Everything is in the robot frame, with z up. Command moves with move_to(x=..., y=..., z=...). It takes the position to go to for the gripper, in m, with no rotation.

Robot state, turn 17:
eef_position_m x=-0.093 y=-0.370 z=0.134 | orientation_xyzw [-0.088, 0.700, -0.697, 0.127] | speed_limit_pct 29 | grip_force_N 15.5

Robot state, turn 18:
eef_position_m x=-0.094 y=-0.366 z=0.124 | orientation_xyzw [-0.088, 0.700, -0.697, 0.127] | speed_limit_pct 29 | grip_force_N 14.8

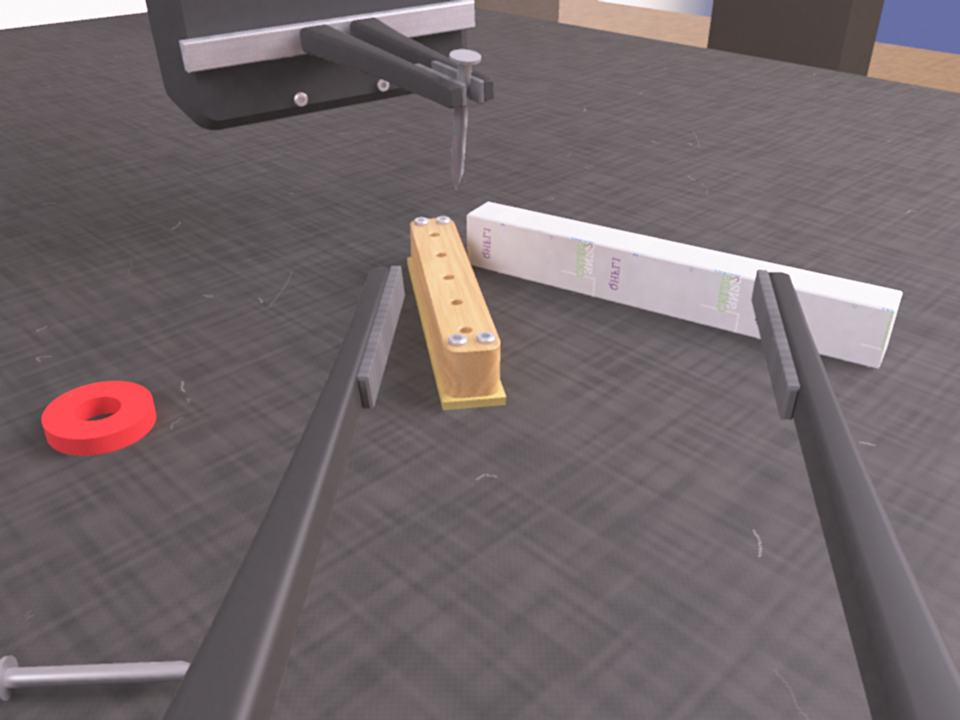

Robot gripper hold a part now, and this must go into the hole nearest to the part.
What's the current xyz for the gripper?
x=-0.094 y=-0.366 z=0.124
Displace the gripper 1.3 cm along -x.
move_to(x=-0.107, y=-0.366, z=0.124)
